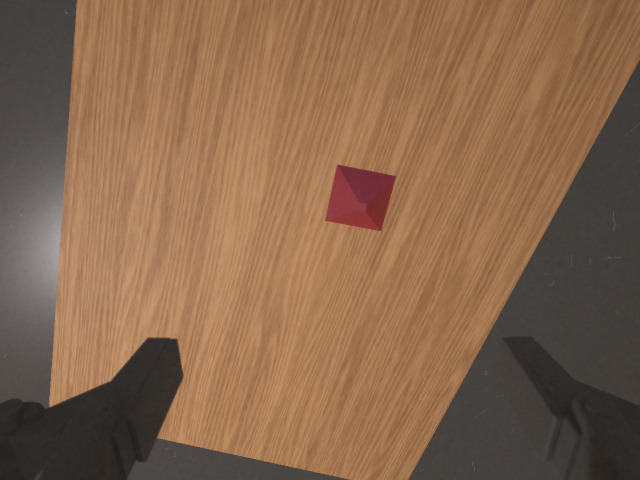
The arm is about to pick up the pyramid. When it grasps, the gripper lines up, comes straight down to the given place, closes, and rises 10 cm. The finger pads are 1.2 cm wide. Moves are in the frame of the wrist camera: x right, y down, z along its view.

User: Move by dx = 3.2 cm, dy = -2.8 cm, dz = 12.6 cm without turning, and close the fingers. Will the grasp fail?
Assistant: Yes

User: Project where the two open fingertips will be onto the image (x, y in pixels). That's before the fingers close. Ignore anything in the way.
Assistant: (315, 241) and (457, 241)

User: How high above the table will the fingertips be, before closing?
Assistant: 2.0 cm
